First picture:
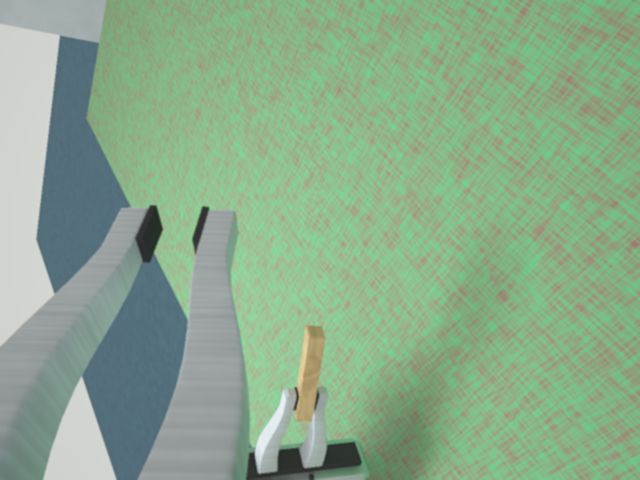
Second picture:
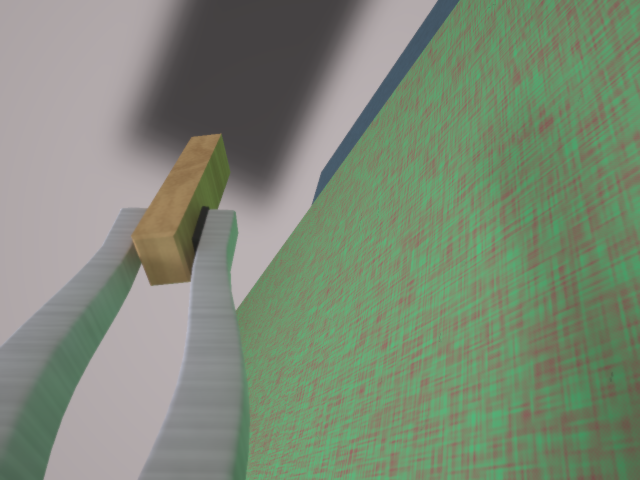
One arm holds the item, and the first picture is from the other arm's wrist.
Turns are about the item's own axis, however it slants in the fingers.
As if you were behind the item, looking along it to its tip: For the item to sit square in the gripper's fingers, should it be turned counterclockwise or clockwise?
clockwise

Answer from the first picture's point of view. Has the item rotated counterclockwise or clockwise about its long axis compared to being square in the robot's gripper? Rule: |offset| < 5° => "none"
clockwise

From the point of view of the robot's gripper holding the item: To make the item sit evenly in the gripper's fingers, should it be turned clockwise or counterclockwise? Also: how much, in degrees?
7.7° clockwise

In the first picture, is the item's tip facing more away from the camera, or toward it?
toward
